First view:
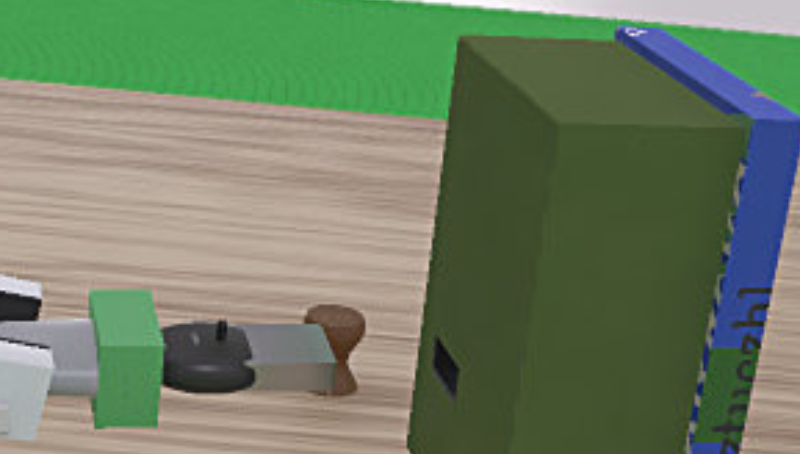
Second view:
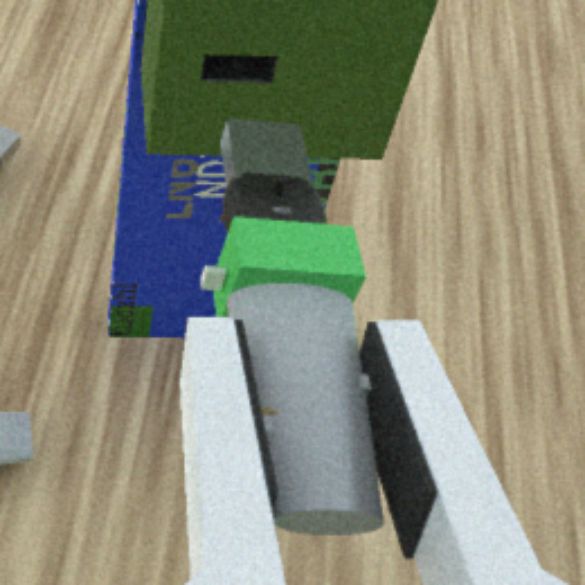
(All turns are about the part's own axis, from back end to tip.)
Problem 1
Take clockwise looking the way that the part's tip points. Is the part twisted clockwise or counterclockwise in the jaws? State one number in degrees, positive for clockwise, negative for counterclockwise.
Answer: 5
